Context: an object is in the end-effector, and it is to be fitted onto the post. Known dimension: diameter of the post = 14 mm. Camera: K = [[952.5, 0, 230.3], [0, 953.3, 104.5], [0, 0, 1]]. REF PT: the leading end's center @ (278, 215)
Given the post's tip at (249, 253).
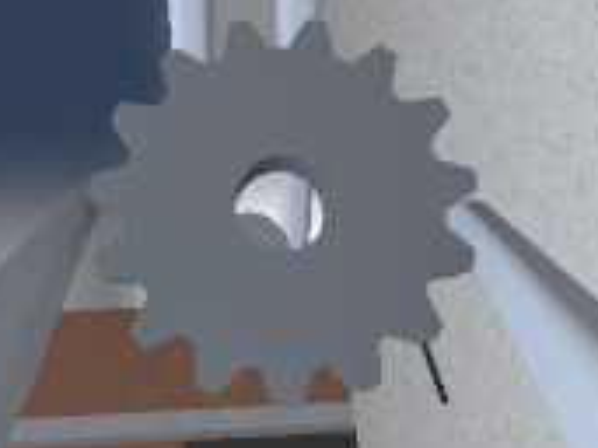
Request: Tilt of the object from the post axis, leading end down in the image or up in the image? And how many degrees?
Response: up, 3.8 deg
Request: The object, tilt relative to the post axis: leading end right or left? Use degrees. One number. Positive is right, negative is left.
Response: 0.3
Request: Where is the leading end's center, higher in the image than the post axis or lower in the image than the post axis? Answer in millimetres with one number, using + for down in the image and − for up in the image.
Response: -6
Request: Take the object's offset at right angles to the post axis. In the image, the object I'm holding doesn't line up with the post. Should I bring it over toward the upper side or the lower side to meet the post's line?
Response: lower
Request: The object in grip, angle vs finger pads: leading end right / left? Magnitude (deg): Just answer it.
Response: right, 0.2 deg
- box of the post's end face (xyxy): [207, 212, 290, 295]
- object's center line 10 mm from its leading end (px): (282, 206)
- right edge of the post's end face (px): (290, 253)
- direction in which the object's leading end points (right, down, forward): [0.00, 0.25, 0.97]
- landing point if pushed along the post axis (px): (278, 217)
